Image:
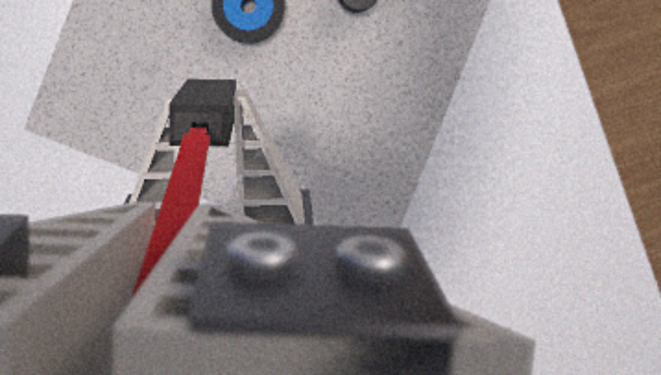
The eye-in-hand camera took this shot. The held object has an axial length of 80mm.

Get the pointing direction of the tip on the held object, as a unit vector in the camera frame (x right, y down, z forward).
[-0.06, -0.19, 0.98]

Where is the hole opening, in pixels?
(200, 126)

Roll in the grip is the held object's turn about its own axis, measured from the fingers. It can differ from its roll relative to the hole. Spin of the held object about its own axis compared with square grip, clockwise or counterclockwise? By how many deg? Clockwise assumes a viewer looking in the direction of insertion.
Hard to tell from this view: somewhere between 8 degrees clockwise and 21 degrees counterclockwise. A closer look or another angle would help.

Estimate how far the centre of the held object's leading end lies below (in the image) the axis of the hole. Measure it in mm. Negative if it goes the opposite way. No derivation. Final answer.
0.0

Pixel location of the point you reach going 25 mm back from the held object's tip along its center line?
(191, 162)

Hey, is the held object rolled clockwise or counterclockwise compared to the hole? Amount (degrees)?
Can't tell exactly from this view: probably between 20 degrees clockwise and 10 degrees counterclockwise. I'd look again from closer, or from another side.

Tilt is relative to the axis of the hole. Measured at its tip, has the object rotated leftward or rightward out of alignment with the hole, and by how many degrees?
Leftward, 3°

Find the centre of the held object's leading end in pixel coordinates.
(198, 131)

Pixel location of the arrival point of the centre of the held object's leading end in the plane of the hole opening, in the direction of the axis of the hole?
(200, 126)

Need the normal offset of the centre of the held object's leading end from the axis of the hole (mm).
0.0
